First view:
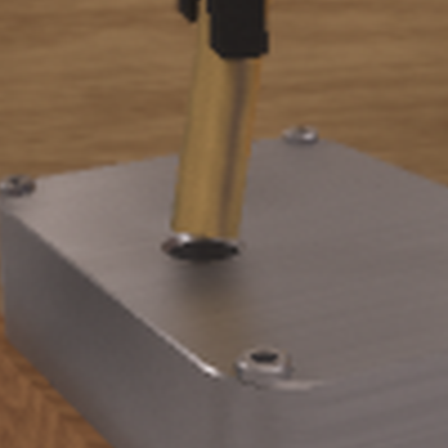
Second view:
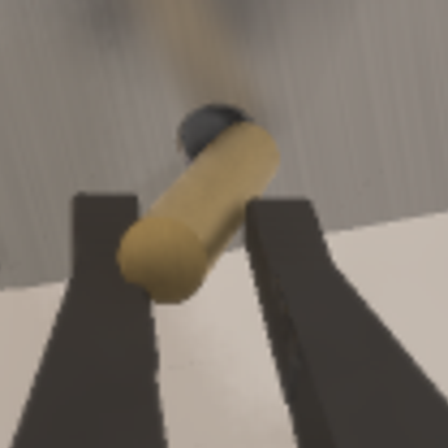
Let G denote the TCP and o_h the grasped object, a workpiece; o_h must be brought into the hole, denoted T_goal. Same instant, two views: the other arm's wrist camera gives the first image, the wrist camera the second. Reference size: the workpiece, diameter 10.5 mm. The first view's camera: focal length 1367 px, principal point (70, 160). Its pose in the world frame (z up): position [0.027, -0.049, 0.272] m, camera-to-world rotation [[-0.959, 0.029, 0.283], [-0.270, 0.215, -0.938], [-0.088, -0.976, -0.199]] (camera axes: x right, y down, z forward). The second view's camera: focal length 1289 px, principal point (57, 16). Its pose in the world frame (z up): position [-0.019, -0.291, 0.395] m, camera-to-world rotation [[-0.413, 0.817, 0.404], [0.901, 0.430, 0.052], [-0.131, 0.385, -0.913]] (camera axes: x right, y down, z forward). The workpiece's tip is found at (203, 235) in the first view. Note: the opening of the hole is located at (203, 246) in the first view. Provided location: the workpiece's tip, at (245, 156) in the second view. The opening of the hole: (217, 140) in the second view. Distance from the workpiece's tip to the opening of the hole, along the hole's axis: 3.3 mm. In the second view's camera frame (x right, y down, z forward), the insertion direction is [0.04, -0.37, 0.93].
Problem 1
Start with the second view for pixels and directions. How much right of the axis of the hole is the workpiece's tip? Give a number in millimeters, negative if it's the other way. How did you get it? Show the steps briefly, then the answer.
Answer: Tip at (245, 156), hole at (217, 140)
Gap along the axis ≈ 3.3 mm
Pushed straight in, it lands at (243, 146)
Its miss has a component of 25.1 px right
Scale that way ≈ 6.44 px/mm
Offset = 25.1 / 6.44 = 3.9 mm
So: 3.9

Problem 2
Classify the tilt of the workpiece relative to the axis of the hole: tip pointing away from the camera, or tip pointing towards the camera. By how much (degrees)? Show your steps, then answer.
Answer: Tip at (245, 156)
50 mm back along its center line: (169, 252)
If it were straight, that would be at (284, 356)
The difference has a component of 103.6 px towards the camera
At about 7.28 px/mm, that's 103.6 / 7.28 = 14.2 mm
Its tail end leans asin(14.2 / 50) = 16° that way, so its tip points away from the camera
So: away, 16°

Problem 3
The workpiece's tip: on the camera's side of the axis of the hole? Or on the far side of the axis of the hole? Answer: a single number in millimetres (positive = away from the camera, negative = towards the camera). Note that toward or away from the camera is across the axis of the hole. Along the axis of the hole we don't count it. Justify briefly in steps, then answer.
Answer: The second view: tip at (245, 156), hole at (217, 140)
The first view: tip at (203, 235), hole at (203, 246)
Let g be the gap along the axis, d the offset away from the second view's camera, and s the offset to the right in the second view
s ≈ 3.9 mm
In the second view it looks 3.0 mm out along the axis: 0.46 g + 0.89 d - 0.02 s = 3.0
In the first view it looks 1.6 mm out along the axis: 0.94 g - 0.15 d - 0.31 s = 1.6
Solving: g = 3.3 mm, d = 1.8 mm
So: 1.8

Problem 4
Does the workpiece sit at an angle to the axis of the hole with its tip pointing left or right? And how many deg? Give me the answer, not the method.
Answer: right, 13°
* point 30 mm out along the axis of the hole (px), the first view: (198, 55)
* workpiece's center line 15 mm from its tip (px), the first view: (217, 137)
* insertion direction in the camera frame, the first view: [0.05, 0.96, 0.28]
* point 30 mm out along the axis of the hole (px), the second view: (233, 243)
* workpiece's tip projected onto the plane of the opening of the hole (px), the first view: (204, 256)

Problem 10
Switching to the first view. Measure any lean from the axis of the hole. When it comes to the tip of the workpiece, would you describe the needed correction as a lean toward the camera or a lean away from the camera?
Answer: Away

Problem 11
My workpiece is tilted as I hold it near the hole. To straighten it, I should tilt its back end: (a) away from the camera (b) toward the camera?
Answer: b
